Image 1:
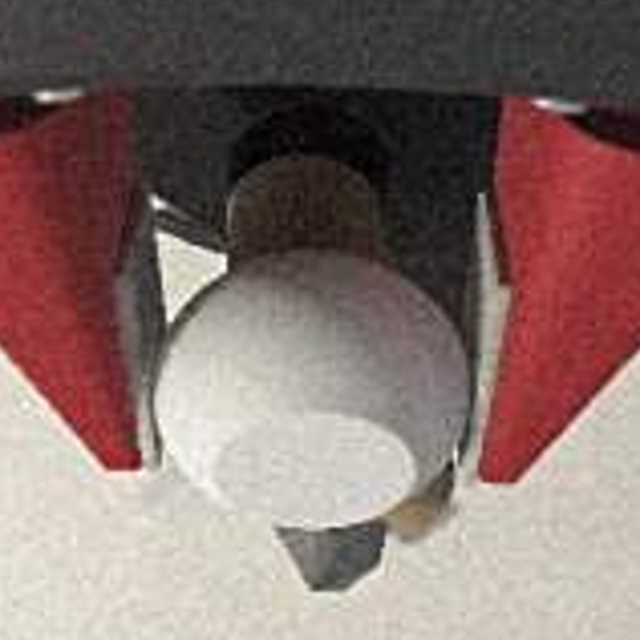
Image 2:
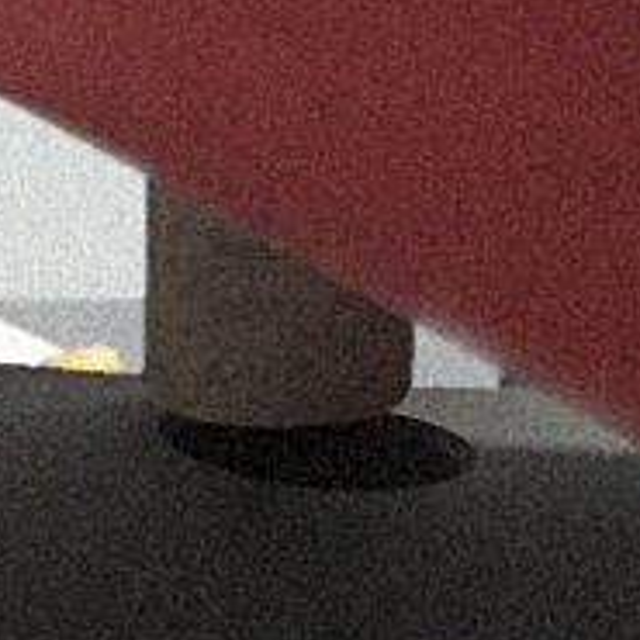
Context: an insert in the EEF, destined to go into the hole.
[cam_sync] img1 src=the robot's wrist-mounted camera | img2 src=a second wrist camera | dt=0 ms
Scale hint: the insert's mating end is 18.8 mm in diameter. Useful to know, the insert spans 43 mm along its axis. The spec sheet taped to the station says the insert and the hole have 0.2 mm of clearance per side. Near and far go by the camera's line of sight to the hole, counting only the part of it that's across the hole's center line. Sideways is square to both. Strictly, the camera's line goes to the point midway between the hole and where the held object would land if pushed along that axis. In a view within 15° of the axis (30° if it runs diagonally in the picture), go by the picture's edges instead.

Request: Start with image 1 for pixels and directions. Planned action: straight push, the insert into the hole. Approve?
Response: No. Tilt the insert's tail end 3° left and 4° closer to the camera, pivoting on its tip. Shift the insert 1.2 mm right and 4.8 mm closer to the camera. Then slide it straight in.
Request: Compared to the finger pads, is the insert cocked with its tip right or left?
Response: Left
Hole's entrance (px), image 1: [313, 170]
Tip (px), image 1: [303, 207]
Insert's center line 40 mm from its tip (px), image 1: [313, 451]
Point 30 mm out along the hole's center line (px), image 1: [309, 325]
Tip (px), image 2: [277, 394]
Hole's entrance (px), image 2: [318, 438]
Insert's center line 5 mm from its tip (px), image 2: [280, 322]
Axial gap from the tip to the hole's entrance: 1.8 mm
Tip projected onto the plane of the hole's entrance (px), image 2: [273, 419]
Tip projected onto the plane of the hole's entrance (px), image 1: [303, 199]
